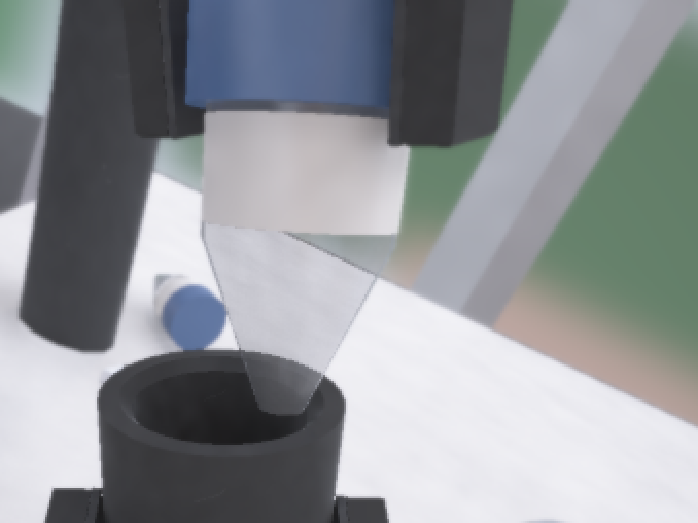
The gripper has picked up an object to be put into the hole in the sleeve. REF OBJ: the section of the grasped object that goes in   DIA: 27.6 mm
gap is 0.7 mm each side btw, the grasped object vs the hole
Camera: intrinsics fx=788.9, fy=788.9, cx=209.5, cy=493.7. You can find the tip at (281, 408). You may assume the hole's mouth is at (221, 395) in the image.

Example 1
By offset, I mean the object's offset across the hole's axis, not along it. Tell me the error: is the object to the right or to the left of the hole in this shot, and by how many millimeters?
To the right, 10 millimeters
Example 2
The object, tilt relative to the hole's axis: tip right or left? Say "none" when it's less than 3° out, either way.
none
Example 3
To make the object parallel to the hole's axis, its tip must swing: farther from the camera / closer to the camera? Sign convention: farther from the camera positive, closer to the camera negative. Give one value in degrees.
10
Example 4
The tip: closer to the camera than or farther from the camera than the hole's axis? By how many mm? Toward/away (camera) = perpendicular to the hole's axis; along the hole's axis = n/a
6 mm closer
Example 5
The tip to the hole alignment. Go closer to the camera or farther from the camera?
farther
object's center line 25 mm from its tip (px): (296, 238)
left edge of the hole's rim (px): (132, 391)
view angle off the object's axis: 74°
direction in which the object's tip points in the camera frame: [-0.05, 0.92, 0.39]
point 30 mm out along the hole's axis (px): (227, 201)
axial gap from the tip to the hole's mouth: 1 mm
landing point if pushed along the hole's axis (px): (280, 414)
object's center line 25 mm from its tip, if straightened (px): (293, 243)
